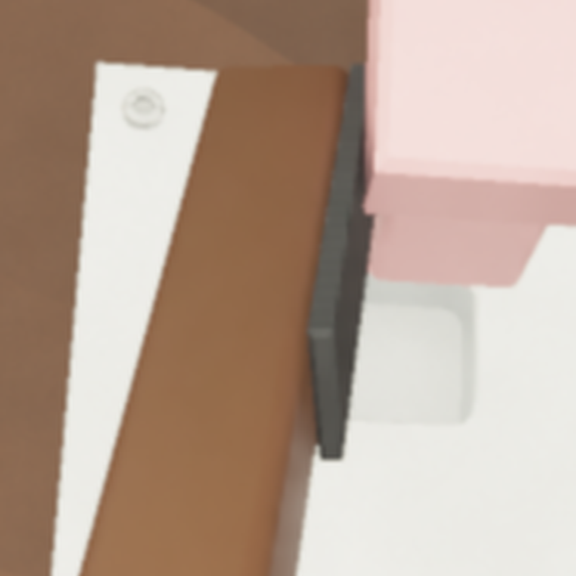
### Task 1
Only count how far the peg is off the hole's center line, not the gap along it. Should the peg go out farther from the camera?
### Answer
No

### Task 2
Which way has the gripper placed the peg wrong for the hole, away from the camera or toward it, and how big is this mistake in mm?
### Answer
Away from the camera, 1.9 mm.

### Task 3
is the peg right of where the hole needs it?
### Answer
no
